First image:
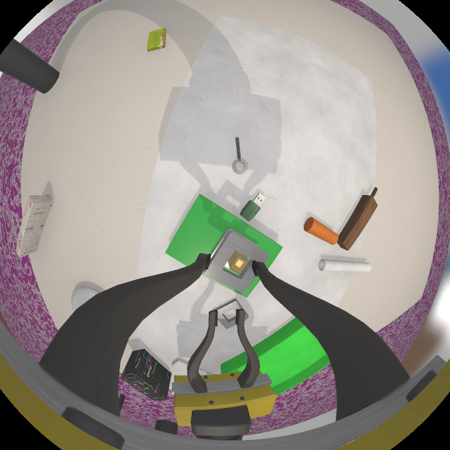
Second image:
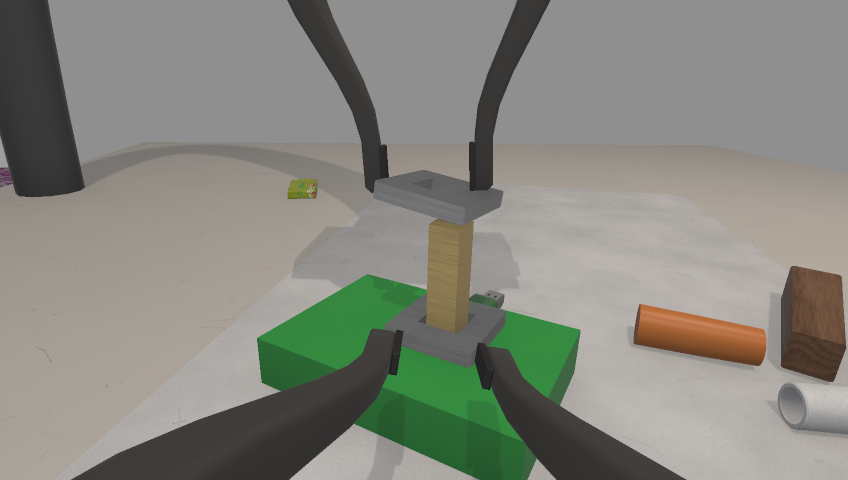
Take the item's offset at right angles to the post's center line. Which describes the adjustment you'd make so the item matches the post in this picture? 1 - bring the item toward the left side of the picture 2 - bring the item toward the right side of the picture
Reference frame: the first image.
2
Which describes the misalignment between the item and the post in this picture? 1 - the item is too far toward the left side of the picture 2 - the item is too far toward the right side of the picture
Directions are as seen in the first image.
1
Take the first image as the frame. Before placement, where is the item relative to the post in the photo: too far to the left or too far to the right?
It's too far to the left.
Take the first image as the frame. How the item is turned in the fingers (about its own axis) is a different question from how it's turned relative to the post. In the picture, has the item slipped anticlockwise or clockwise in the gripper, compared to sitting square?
clockwise
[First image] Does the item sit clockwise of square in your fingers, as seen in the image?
Yes
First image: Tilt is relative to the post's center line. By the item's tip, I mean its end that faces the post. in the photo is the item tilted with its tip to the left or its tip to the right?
left
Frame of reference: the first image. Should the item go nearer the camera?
No
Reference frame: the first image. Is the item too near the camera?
Yes
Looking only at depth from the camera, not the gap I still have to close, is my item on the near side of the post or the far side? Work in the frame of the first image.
It's on the near side.
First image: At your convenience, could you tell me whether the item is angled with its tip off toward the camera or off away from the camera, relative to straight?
Toward
